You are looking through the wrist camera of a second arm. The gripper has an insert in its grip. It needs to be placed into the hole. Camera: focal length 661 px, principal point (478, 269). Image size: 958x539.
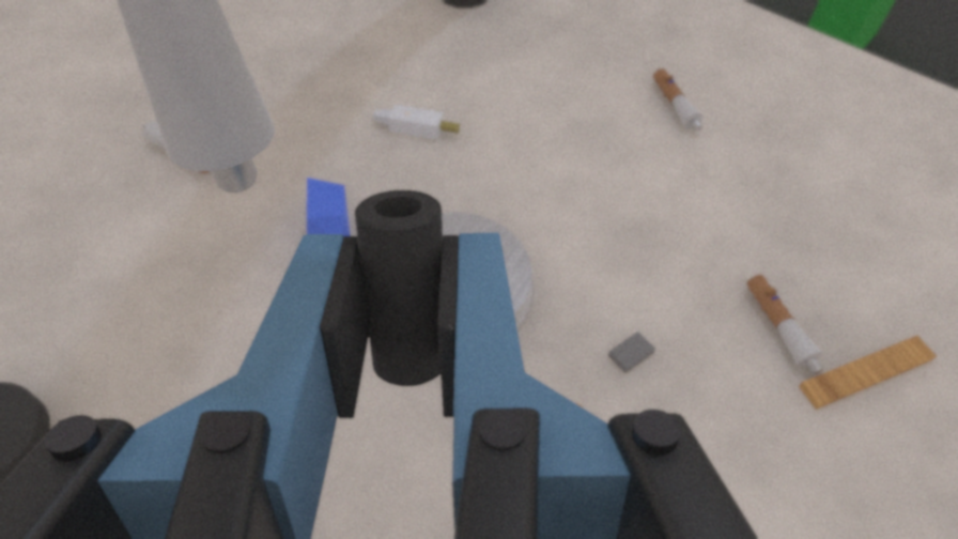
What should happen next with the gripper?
Swing the insert's tail end 6° right and 15° away from the camera, pivoting on its tip. Move the insert 22 mm right and 13 mm towards the camera. Then push it straight in.
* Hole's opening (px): (398, 206)
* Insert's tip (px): (238, 181)
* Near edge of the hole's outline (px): (402, 217)
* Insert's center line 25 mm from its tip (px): (176, 23)
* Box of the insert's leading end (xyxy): [220, 170, 256, 193]
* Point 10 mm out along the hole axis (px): (392, 139)
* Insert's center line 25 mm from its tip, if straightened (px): (200, 4)
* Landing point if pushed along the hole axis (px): (239, 186)
